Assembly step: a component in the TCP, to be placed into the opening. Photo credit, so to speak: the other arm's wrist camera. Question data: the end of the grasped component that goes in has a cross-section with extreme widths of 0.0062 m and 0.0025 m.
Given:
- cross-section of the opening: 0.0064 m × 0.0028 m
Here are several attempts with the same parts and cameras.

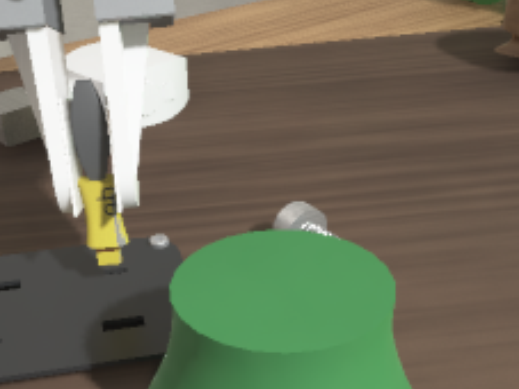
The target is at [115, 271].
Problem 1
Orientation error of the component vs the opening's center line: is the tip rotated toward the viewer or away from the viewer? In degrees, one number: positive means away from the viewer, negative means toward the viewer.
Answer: -3
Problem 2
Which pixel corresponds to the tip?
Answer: [110, 262]
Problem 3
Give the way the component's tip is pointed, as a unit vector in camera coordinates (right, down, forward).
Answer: [0.07, 0.82, 0.57]

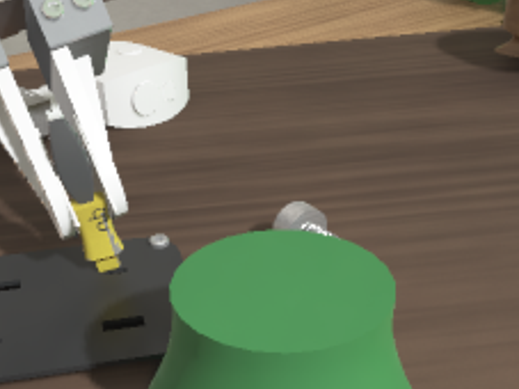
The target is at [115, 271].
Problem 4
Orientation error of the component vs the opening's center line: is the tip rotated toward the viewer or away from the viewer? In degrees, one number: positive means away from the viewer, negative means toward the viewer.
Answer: +9
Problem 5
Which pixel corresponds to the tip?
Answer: [109, 266]
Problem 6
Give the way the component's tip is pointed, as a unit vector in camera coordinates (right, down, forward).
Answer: [0.18, 0.66, 0.73]

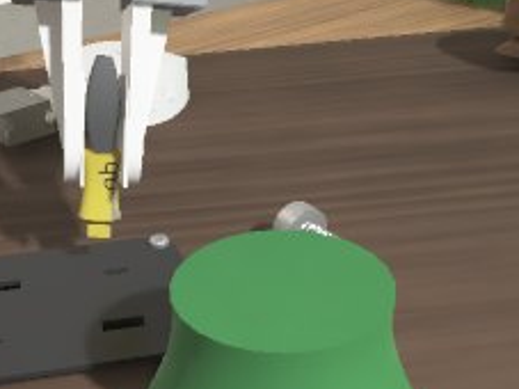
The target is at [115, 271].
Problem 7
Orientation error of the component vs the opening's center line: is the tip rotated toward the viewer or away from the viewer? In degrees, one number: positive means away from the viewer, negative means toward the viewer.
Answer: -1
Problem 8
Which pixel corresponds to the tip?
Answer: [98, 235]
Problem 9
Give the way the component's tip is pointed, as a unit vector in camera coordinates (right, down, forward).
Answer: [-0.10, 0.82, 0.56]

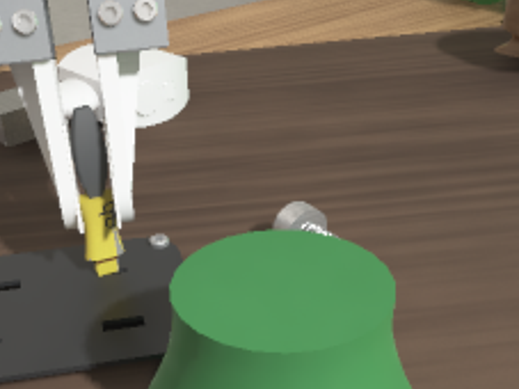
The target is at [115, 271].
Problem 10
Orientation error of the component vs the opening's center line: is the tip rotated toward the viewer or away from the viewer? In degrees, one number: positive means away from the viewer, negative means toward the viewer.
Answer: 0
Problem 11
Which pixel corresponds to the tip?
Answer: [107, 271]
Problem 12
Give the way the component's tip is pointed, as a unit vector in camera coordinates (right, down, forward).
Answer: [0.06, 0.80, 0.60]

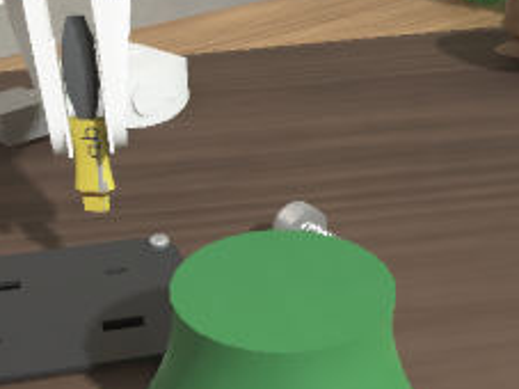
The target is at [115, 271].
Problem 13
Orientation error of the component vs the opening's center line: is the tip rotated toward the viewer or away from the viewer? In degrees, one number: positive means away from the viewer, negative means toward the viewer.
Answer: -9
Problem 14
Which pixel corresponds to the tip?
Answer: [97, 209]
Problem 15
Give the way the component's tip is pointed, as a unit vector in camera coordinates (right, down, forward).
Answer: [0.05, 0.88, 0.46]

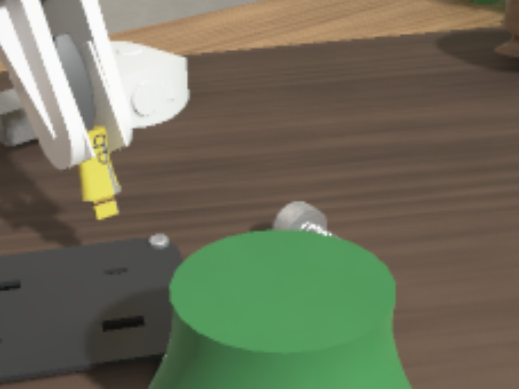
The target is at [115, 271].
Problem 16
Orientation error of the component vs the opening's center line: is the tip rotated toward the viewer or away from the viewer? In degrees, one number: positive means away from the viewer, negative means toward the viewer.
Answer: -10
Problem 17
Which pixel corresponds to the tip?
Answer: [107, 215]
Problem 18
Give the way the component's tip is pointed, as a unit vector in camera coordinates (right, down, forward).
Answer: [0.19, 0.87, 0.46]

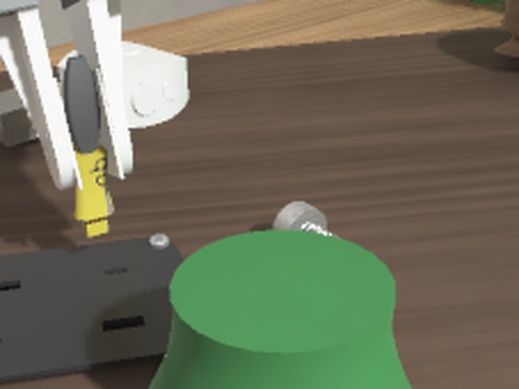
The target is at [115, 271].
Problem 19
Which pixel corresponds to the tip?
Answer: [96, 232]
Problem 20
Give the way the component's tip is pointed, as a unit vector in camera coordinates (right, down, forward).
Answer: [0.02, 0.80, 0.60]

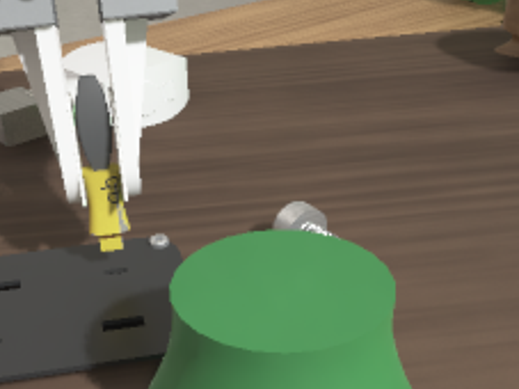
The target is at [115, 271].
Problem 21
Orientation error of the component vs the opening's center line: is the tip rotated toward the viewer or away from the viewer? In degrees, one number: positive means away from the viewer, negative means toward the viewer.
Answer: 0
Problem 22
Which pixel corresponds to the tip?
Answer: [112, 248]
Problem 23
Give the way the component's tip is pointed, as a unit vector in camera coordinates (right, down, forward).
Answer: [0.06, 0.80, 0.60]
